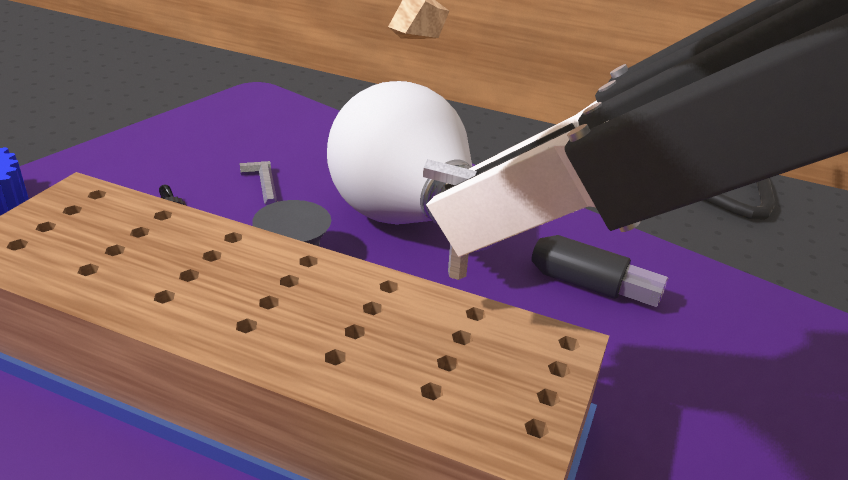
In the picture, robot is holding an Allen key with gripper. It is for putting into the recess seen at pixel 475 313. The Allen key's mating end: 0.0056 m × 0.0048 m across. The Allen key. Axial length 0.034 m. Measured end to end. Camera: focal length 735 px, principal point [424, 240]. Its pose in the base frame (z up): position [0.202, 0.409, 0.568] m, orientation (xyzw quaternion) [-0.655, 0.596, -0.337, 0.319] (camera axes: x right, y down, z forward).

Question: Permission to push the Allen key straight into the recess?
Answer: Not yet. Move the Allen key 6.7 mm right and 1.6 mm towards the camera. Then slide it straight in.
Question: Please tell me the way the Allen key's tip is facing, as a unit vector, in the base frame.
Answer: [-0.01, -0.02, -1.00]
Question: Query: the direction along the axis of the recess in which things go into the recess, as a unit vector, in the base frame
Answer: [0.00, 0.00, -1.00]
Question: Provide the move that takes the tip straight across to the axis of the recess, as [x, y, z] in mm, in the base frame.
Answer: [-2.0, -6.5, 0.0]
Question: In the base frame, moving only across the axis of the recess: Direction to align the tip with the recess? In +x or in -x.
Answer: -x
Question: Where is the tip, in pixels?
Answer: [457, 274]
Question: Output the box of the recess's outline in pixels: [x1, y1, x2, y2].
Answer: [465, 307, 485, 320]
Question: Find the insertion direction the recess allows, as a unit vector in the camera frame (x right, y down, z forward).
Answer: [-0.06, 0.82, 0.57]
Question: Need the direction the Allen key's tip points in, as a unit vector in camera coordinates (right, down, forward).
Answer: [-0.05, 0.82, 0.56]
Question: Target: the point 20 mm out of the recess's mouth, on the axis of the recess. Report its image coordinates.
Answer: [483, 258]
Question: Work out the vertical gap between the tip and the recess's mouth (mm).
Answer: 12.1
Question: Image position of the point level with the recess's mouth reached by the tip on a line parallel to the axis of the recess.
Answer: [453, 307]
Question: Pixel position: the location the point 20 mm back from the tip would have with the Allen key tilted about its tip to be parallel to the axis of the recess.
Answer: [463, 215]
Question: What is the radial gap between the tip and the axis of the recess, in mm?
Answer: 6.9
